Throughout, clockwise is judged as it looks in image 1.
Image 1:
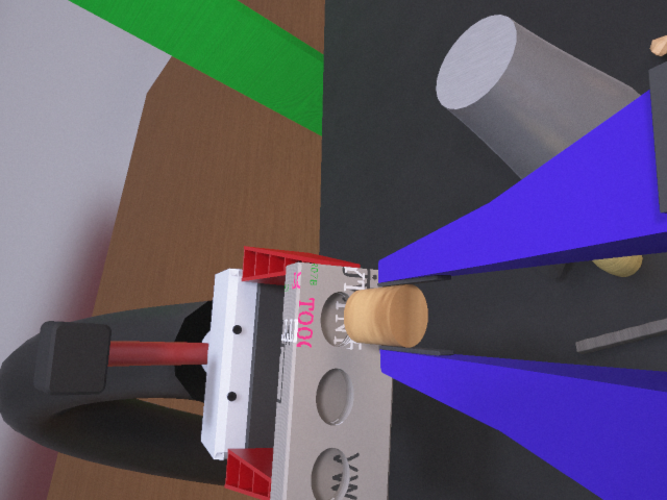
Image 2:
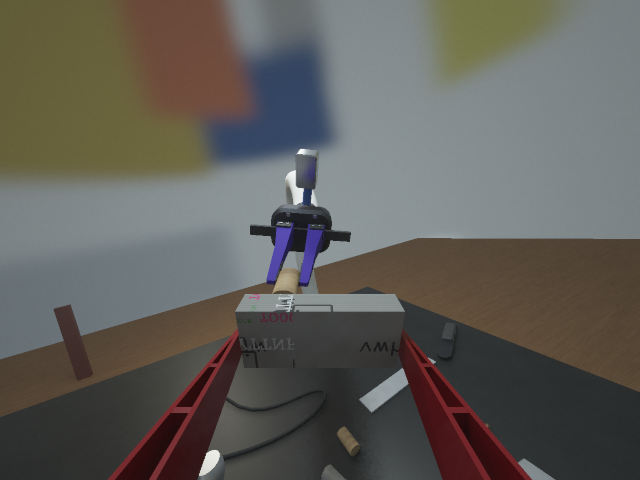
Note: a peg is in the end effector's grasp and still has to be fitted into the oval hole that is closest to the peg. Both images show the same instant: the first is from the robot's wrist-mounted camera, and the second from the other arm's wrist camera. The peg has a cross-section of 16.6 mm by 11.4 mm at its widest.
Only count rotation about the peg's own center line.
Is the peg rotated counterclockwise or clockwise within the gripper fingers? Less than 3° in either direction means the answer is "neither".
clockwise

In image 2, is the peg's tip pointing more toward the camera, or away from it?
toward

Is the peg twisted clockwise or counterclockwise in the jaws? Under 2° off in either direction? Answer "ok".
clockwise
